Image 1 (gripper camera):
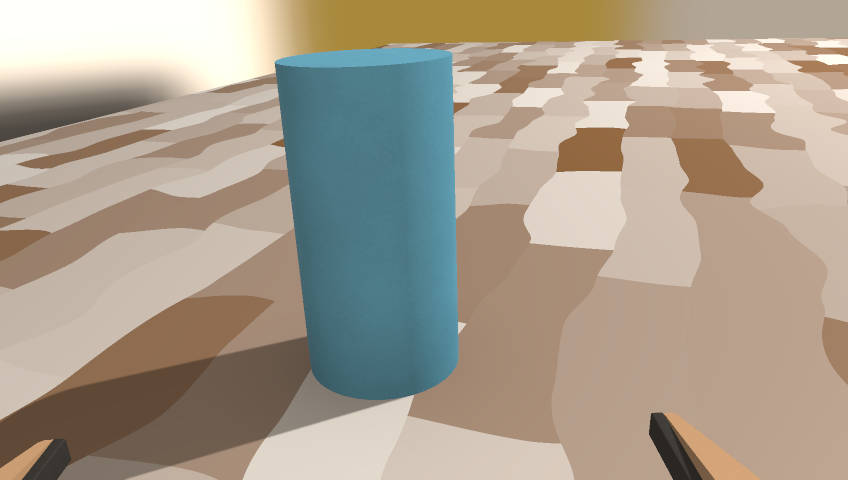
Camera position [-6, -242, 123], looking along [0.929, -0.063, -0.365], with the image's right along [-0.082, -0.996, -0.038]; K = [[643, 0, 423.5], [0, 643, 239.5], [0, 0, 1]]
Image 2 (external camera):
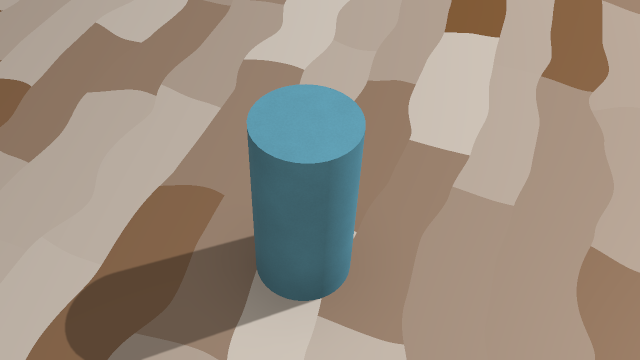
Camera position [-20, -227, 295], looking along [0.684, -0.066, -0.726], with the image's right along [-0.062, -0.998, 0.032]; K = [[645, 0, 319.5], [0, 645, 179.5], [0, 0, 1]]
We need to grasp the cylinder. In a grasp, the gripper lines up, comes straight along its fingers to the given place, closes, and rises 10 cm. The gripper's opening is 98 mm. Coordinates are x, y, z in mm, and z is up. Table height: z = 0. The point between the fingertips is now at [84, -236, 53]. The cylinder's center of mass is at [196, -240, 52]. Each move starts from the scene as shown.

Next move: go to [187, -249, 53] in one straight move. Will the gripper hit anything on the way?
No.

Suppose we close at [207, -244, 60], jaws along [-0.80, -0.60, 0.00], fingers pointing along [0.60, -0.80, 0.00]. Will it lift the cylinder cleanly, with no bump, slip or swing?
Yes

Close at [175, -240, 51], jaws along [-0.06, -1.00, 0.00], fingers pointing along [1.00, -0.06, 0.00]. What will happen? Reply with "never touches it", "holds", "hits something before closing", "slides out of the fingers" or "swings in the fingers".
slides out of the fingers

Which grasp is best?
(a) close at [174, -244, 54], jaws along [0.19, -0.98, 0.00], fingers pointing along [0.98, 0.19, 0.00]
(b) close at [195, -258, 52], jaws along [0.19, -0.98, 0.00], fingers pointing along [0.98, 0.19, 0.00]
(b)

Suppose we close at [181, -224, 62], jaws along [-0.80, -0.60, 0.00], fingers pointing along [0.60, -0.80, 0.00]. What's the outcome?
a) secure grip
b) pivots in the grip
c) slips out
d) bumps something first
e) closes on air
c

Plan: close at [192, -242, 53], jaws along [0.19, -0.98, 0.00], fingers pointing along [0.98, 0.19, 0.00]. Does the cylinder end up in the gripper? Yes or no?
Yes
